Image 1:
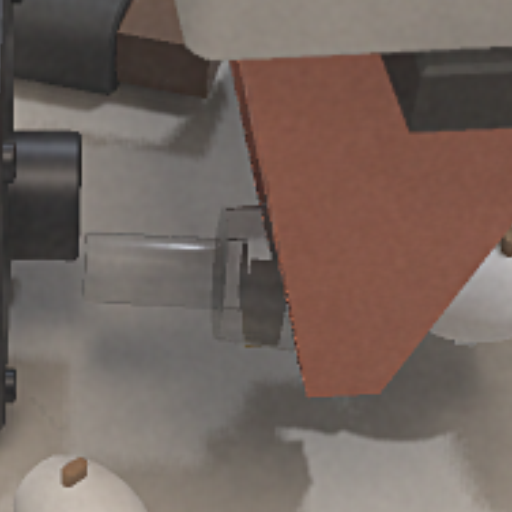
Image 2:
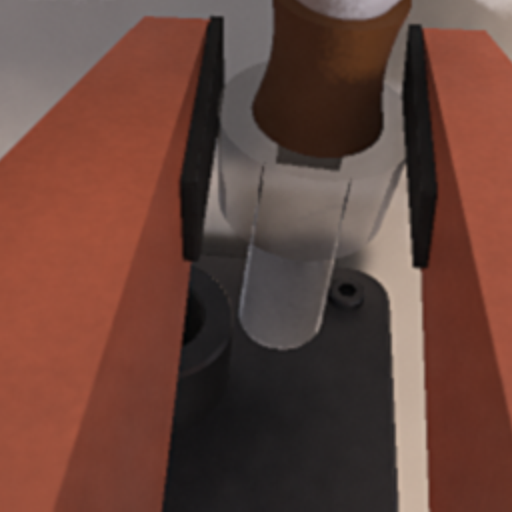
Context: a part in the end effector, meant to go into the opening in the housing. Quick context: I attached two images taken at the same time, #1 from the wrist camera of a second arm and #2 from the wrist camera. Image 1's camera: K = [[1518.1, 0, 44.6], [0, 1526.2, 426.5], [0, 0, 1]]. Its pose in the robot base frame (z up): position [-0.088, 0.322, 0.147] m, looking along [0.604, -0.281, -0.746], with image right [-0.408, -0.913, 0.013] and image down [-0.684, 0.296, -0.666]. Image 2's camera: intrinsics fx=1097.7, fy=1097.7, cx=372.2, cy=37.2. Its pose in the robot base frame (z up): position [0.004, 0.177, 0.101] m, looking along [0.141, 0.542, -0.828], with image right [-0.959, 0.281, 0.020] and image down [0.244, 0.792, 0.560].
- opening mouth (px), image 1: (79, 196)
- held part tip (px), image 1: (84, 266)
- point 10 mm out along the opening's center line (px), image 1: (157, 197)
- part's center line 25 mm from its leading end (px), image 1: (288, 277)
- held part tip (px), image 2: (279, 318)
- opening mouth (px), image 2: (155, 314)
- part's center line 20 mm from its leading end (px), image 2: (307, 172)
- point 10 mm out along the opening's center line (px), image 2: (159, 245)
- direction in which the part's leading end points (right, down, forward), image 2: [-0.18, 0.83, 0.53]
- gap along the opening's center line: 0.0006 m
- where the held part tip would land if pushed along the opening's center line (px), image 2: (279, 322)
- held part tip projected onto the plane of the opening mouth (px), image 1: (79, 266)
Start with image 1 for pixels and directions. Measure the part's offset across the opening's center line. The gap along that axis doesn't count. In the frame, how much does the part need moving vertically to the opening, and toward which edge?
8.7 mm, toward the top edge
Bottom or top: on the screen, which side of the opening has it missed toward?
bottom
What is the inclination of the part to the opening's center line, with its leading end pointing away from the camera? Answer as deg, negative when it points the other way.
+1
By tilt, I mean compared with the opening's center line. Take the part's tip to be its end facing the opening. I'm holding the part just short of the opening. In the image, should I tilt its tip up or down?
Down
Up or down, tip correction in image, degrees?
Down 2°
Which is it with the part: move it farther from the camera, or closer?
Move it farther from the camera, 9.4 mm.
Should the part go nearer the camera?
No
